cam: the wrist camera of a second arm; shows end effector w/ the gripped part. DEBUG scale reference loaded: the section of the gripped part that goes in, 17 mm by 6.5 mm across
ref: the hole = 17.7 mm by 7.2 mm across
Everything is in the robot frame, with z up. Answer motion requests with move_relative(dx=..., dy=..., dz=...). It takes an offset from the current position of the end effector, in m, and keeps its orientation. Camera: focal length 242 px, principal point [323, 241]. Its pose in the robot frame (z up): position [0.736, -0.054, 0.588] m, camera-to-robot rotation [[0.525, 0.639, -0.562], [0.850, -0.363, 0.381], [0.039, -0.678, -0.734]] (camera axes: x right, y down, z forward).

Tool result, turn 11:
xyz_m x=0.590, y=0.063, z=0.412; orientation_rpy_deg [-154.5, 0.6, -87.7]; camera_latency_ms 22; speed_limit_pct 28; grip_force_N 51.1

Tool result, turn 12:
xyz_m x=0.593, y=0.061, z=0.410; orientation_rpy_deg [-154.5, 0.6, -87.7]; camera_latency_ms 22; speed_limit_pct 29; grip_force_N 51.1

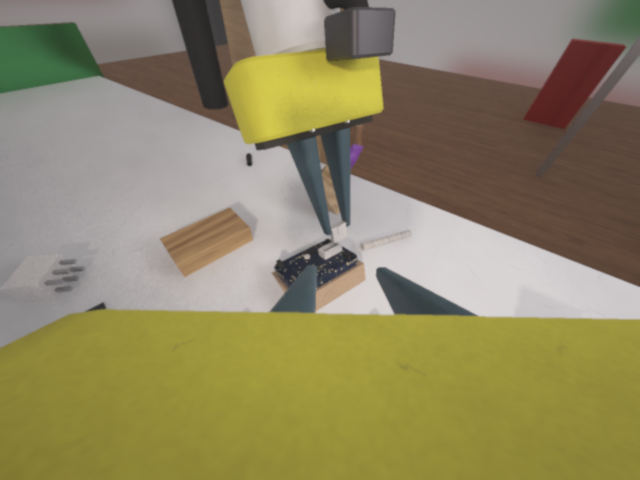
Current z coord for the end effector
0.410
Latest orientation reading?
[-154.5, 0.6, -87.7]
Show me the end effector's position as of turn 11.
x=0.590, y=0.063, z=0.412
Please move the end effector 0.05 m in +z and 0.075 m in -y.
move_relative(dx=0.000, dy=-0.075, dz=0.050)
